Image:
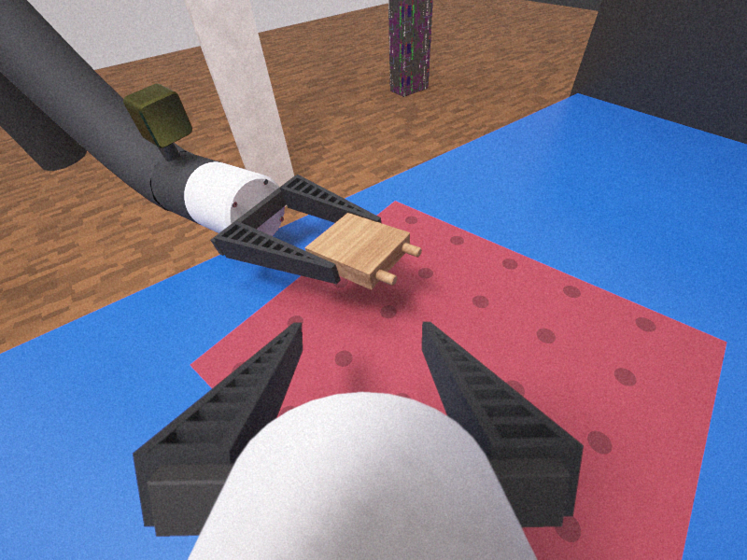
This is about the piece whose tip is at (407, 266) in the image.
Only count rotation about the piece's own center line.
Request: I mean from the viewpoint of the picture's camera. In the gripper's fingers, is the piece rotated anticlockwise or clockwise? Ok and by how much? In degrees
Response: clockwise, 5°
